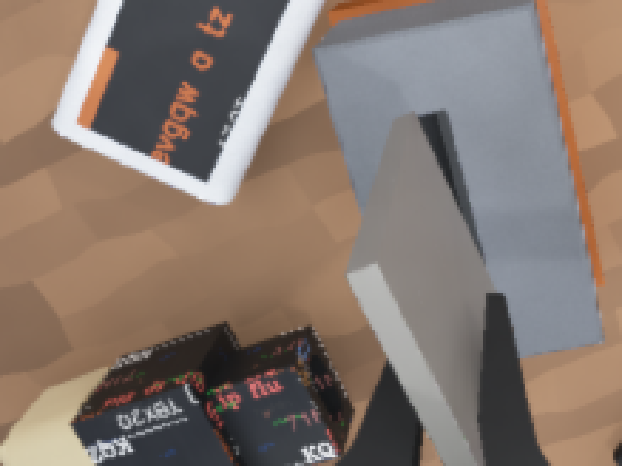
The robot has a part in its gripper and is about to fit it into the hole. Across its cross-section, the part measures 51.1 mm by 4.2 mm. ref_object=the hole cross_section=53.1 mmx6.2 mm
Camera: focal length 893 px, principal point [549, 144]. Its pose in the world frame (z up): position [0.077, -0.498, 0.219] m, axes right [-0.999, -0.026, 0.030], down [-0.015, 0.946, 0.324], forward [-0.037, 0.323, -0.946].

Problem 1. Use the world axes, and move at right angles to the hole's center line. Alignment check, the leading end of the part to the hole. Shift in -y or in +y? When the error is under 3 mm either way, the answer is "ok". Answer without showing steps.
+y
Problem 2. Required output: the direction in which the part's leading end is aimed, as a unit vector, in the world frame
[0.04, 0.00, -1.00]
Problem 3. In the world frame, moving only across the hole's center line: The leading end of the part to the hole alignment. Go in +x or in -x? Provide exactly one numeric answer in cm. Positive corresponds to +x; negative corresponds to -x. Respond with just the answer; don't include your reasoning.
-0.03
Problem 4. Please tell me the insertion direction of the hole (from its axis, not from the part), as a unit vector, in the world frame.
[0.00, 0.00, -1.00]
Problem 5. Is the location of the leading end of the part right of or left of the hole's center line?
left
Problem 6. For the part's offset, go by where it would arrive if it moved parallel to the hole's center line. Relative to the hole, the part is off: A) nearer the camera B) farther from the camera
A
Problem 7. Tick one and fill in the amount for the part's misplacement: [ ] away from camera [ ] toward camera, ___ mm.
Toward camera, 5.3 mm
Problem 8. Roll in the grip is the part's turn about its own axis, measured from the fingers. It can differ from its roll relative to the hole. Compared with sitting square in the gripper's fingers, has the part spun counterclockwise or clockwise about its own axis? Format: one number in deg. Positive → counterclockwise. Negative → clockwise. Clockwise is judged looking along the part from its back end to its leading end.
21
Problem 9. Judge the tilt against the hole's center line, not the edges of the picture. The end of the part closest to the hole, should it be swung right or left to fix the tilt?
It should be swung right.
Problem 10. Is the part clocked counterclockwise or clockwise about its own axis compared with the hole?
counterclockwise
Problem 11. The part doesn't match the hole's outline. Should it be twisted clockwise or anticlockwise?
clockwise
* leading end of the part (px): [456, 227]
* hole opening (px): [461, 229]
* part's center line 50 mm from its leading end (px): [446, 368]
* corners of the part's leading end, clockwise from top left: [393, 118], [414, 110], [513, 327], [494, 334]
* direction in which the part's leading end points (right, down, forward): [-0.07, -0.33, 0.94]
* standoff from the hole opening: 1.10 cm
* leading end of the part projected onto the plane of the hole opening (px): [459, 206]
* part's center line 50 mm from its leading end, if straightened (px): [433, 367]
